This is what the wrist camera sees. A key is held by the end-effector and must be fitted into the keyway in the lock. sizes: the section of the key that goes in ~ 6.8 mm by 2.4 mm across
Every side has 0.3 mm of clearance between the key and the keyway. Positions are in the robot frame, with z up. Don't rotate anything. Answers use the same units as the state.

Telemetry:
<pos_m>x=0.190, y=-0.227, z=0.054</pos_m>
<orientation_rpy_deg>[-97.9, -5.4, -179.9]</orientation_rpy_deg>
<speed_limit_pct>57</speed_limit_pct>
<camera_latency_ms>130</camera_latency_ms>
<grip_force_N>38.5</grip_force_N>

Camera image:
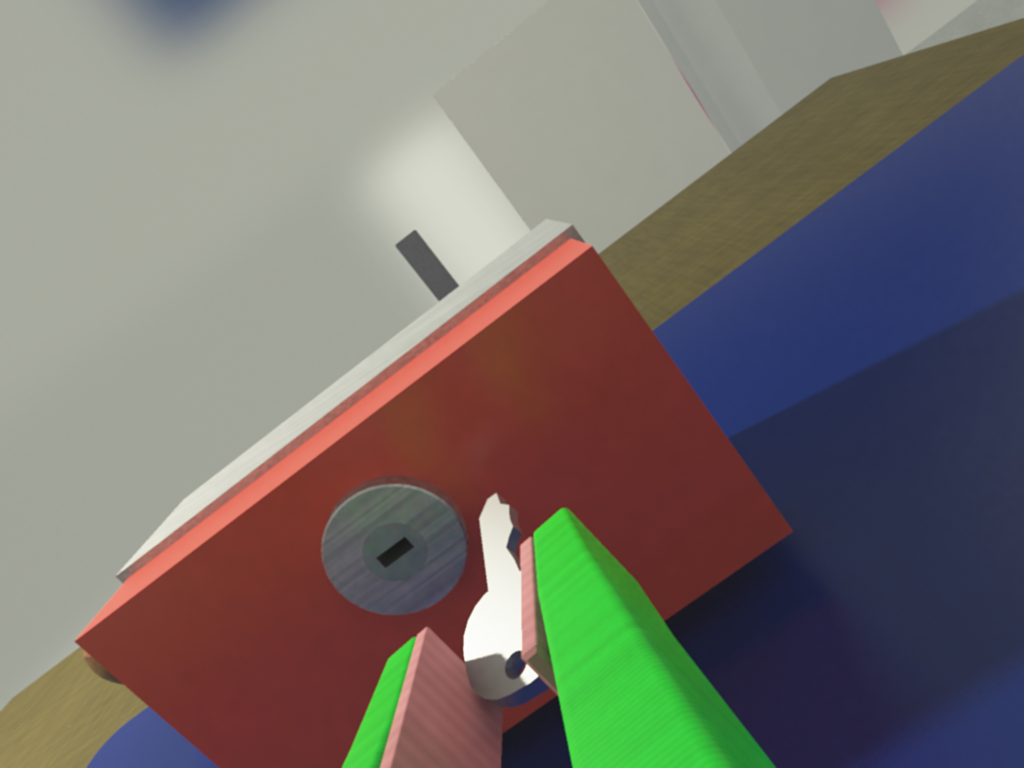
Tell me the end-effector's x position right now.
0.190 m
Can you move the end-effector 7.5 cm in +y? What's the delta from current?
x=0.000, y=0.075, z=0.000
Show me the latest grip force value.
38.5 N
